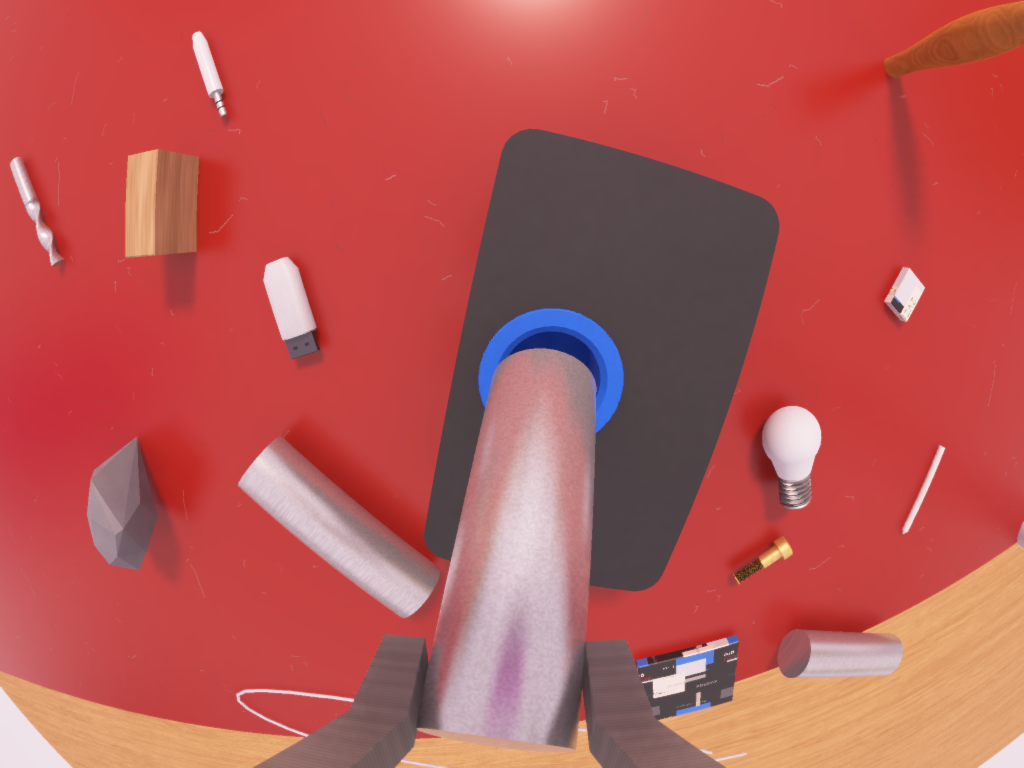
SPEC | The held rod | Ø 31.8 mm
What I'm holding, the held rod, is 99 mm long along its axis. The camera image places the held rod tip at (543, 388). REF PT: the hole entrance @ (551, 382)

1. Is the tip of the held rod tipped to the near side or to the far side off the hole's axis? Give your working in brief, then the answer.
Tip at (543, 388)
50 mm back along its center line: (524, 536)
If it were straight, that would be at (553, 457)
The difference has a component of 86.6 px to the far side
At about 3.9 px/mm, that's 86.6 / 3.9 = 22.2 mm
Its tail end leans asin(22.2 / 50) = 26° that way, so its tip points to the near side
Answer: Near side
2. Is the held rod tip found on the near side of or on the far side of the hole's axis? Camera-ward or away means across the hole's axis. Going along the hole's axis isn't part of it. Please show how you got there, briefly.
Tip at (543, 388), hole at (551, 382)
Gap along the axis ≈ 7.9 mm
Pushed straight in, it lands at (542, 381)
Its miss has a component of 2.0 px to the near side
Scale that way ≈ 3.03 px/mm
Offset = 2.0 / 3.03 = 0.7 mm
Answer: Near side
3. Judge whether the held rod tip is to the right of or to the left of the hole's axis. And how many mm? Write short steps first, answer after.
Tip at (543, 388), hole at (551, 382)
Gap along the axis ≈ 7.9 mm
Pushed straight in, it lands at (542, 381)
Its miss has a component of 8.8 px left
Scale that way ≈ 3.15 px/mm
Offset = 8.8 / 3.15 = 2.8 mm
Answer: Left, 2.8 mm
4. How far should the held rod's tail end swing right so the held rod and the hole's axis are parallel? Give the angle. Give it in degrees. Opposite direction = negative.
12
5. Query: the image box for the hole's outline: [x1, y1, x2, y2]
[501, 332, 600, 428]
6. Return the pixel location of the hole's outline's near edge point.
(542, 333)
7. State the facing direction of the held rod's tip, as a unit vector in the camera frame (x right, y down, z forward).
[0.13, -0.70, 0.71]
